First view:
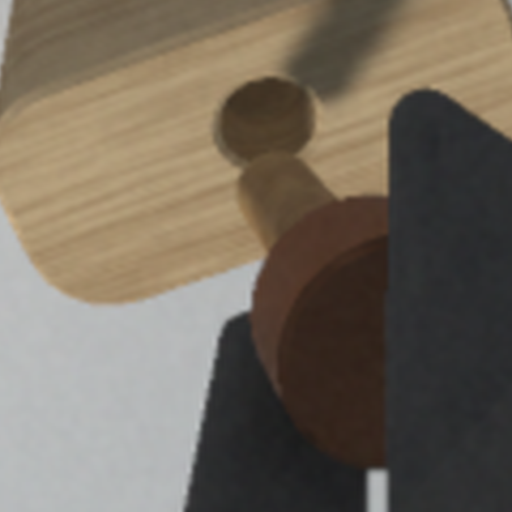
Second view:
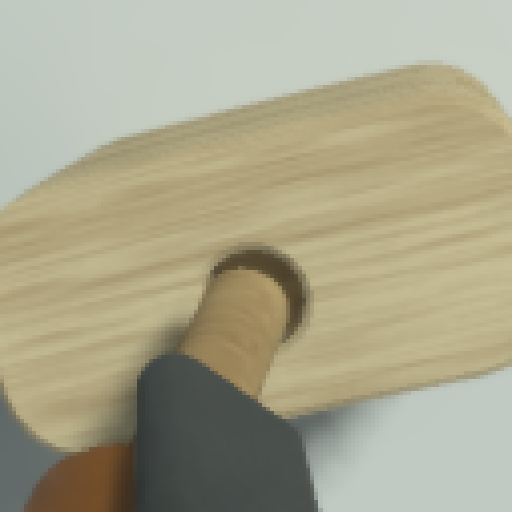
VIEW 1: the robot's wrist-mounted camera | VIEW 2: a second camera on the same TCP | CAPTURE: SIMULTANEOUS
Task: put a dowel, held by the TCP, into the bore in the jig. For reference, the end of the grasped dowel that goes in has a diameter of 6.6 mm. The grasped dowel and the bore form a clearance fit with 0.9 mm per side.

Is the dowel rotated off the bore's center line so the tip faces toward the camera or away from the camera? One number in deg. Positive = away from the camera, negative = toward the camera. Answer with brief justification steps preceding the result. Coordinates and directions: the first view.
Tip at (275, 191)
30 mm back along its center line: (367, 310)
If it were straight, that would be at (325, 428)
The difference has a component of 94.1 px toward the camera
At about 12.64 px/mm, that's 94.1 / 12.64 = 7.4 mm
Its back end leans asin(7.4 / 30) = 14° that way, so its tip points away from the camera
So: 14

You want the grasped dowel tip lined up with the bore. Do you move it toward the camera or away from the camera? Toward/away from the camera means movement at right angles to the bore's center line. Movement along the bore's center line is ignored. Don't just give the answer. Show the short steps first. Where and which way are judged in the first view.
The first view: tip at (275, 191), bore at (268, 125)
The second view: tip at (245, 308), bore at (252, 303)
Let g be the gap along the axis, d the offset away from the first view's camera, and s the offset to the right in the first view
s ≈ -0.5 mm
In the first view it looks 5.3 mm out along the axis: 0.47 g + 0.88 d = 5.3
In the second view it looks 0.6 mm out along the axis: 0.25 g - 0.84 d + 0.49 s = 0.6
Solving: g = 8.5 mm, d = 1.5 mm
So: toward

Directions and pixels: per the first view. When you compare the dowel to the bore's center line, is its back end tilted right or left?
right
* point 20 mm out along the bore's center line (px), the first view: (295, 250)
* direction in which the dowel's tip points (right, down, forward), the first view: [-0.26, -0.28, 0.92]
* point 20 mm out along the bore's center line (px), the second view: (222, 369)
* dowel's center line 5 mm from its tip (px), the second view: (231, 341)
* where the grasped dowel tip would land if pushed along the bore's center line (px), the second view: (257, 284)
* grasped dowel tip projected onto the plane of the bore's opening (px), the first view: (265, 141)

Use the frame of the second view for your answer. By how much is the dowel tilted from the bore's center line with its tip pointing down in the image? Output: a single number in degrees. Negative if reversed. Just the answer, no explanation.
-15

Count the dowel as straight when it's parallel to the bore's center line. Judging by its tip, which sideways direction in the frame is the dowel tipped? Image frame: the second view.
Right

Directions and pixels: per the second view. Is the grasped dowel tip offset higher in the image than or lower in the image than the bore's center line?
higher
